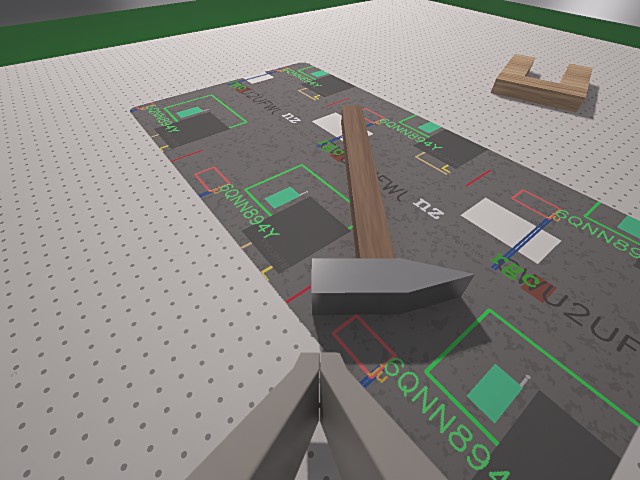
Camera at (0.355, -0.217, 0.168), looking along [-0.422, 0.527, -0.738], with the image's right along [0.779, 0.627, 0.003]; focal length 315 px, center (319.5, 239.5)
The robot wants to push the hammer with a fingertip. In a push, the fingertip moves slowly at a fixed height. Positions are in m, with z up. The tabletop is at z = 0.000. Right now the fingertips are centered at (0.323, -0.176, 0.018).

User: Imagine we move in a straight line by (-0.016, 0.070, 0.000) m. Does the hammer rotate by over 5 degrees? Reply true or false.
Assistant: false

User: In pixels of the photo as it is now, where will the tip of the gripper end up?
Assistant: (372, 265)

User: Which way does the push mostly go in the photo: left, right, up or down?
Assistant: up

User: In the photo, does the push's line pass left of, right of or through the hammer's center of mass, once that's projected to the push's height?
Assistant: Through it

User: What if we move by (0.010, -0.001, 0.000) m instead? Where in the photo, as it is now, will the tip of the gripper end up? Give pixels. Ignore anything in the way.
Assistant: (335, 392)

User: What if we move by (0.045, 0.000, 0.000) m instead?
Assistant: (407, 449)
